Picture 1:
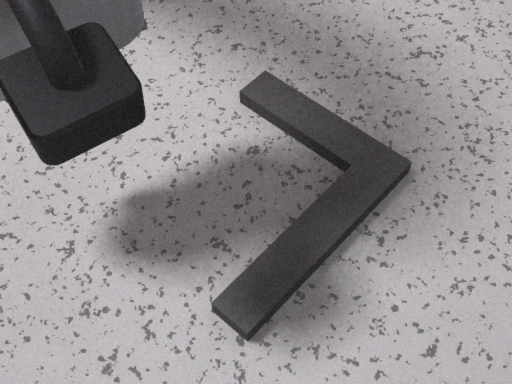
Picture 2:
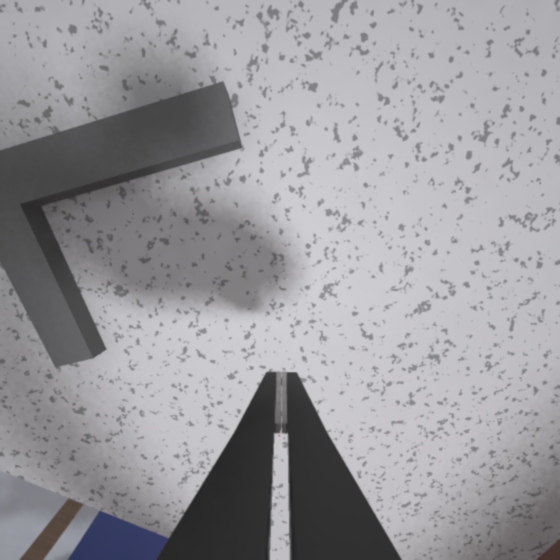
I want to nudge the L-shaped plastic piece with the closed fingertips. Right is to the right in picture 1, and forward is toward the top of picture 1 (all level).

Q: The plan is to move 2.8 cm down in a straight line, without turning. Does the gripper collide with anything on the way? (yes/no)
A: no
